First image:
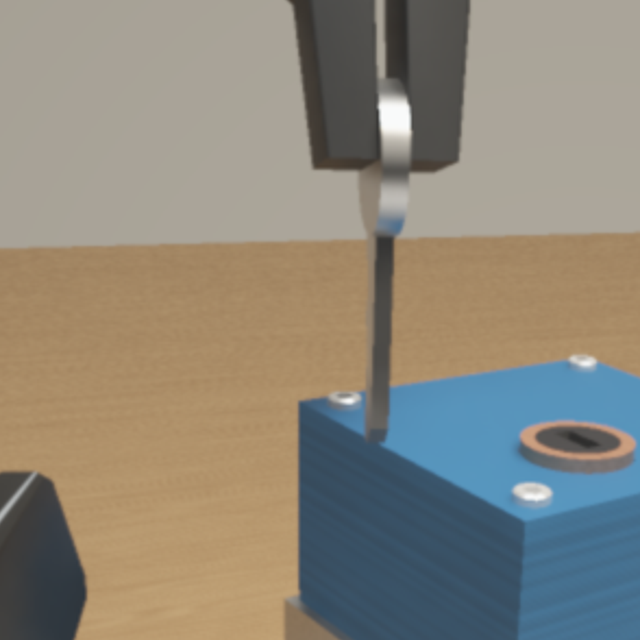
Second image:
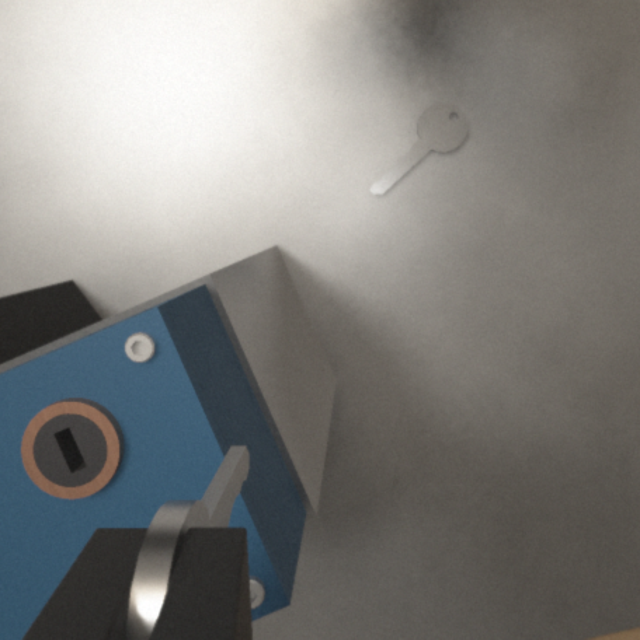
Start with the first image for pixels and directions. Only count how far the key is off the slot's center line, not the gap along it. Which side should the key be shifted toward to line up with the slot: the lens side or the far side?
the far side
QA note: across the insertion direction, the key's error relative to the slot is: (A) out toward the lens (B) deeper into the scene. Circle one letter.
A
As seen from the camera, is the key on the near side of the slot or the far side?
near
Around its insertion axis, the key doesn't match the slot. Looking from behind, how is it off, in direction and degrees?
Clockwise by 23°
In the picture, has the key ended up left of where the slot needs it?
Yes
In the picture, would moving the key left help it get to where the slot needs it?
No
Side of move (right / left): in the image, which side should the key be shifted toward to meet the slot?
Right
